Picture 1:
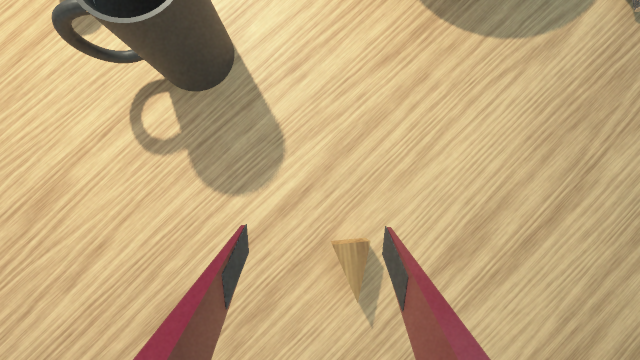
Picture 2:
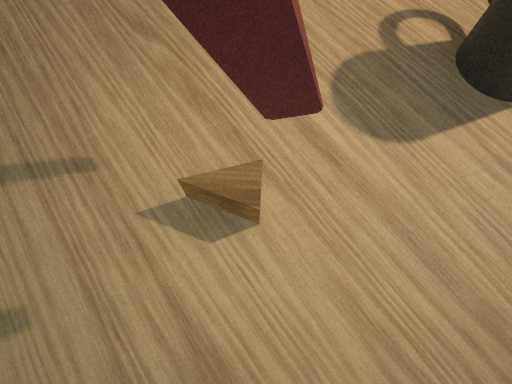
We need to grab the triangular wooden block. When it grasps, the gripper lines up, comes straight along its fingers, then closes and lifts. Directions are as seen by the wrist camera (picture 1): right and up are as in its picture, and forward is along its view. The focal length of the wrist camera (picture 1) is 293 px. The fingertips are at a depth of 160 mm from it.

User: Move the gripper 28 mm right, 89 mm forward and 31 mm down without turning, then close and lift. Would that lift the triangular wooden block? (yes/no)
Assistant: yes

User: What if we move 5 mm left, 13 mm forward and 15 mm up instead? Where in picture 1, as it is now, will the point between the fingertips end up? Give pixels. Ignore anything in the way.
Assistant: (307, 210)

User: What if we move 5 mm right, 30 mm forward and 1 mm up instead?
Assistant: (323, 229)

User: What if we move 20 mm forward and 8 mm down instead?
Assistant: (316, 245)

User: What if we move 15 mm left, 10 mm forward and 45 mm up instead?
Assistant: (289, 158)

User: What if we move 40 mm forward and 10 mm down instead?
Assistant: (316, 241)

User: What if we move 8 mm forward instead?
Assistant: (316, 236)

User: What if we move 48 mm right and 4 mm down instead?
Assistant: (402, 247)
